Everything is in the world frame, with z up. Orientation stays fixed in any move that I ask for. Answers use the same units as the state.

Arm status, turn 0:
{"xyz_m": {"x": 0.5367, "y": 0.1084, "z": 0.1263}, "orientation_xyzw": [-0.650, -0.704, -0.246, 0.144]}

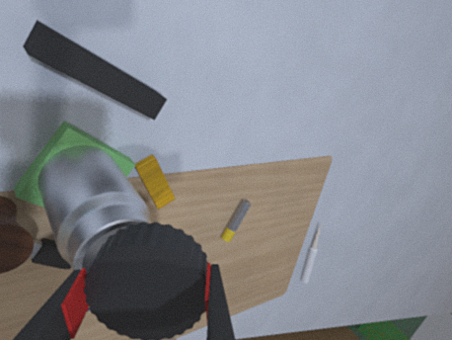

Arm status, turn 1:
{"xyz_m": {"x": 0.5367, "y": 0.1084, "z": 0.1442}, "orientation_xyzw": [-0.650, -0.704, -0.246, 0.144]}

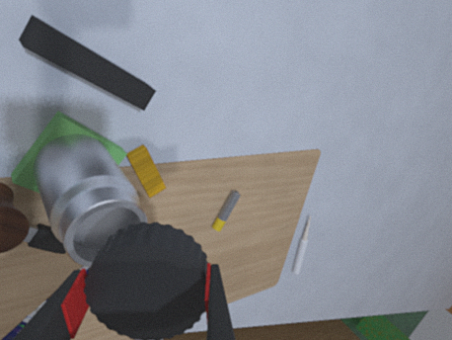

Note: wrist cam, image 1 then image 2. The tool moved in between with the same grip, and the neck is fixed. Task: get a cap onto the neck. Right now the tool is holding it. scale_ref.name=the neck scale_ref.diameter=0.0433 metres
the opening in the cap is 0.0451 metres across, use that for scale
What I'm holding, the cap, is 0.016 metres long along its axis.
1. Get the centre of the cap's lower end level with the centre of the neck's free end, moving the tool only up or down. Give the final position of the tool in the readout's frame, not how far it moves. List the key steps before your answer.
Now at {"x": 0.5367, "y": 0.1084, "z": 0.1442}
Move by {"x": 0.0000, "y": 0.0000, "z": -0.0395}
x: 0.5367 + 0.0000 = 0.5367
y: 0.1084 + 0.0000 = 0.1084
z: 0.1442 - 0.0395 = 0.1047
Final answer: {"x": 0.5367, "y": 0.1084, "z": 0.1047}
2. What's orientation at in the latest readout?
[-0.650, -0.704, -0.246, 0.144]
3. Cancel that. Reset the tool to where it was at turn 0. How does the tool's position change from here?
{"x": 0.0000, "y": 0.0000, "z": -0.0179}
